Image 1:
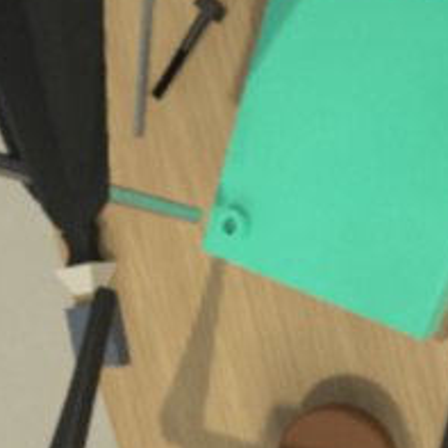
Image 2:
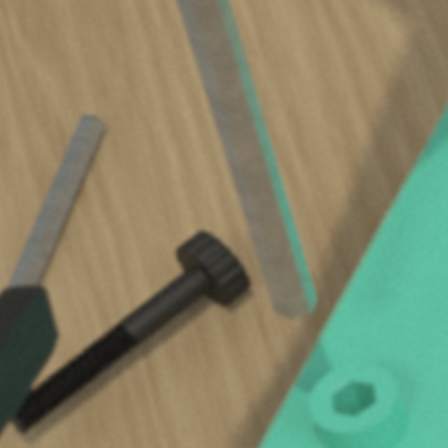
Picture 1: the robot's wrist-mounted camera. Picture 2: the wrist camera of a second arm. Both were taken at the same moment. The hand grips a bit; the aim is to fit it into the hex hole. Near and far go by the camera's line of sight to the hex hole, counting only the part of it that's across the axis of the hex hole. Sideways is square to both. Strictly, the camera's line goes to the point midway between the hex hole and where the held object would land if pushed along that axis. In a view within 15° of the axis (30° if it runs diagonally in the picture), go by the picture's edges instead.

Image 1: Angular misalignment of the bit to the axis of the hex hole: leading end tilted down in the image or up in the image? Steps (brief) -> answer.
Leading end at (197,216)
50 mm back along its center line: (53,178)
If it were straight, that would be at (48,214)
The difference has a component of 36.0 px up in the image
At about 6.01 px/mm, that's 36.0 / 6.01 = 6.0 mm
Its rear end leans asin(6.0 / 50) = 7° that way, so its leading end points down in the image
=> down
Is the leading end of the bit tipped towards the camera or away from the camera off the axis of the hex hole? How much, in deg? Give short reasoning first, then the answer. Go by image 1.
If it were straight, the bit would be seen about 32° from end-on
It's seen about 31° from end-on
Its rear end leans 32 - 31 = 1° towards the camera, so its leading end points away from the camera
=> 1 degree away
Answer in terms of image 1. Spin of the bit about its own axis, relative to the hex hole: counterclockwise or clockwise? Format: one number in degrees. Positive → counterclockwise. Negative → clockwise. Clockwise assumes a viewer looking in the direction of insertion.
-19
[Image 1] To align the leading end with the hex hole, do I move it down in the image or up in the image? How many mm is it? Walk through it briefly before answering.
Leading end at (197,216), hex hole at (229,225)
Gap along the axis ≈ 10.3 mm
Pushed straight in, it lands at (220,216)
Its miss has a component of 9.1 px up in the image
Scale that way ≈ 4.3 px/mm
Offset = 9.1 / 4.3 = 2.1 mm
=> 2.1 mm down
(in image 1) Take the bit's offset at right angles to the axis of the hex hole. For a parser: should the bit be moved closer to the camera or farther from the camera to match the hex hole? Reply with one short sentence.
It should be moved closer to the camera.
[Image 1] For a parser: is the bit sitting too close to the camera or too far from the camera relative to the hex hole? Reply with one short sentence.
It is too far from the camera.
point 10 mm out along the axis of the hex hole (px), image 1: (207,226)
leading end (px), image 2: (296,307)
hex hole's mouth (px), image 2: (353,397)
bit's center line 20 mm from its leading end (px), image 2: (239,122)
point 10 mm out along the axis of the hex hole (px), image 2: (324,326)
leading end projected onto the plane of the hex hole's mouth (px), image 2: (327,381)
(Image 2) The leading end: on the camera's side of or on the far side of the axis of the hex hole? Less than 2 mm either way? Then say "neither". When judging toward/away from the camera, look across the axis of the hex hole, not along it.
far side
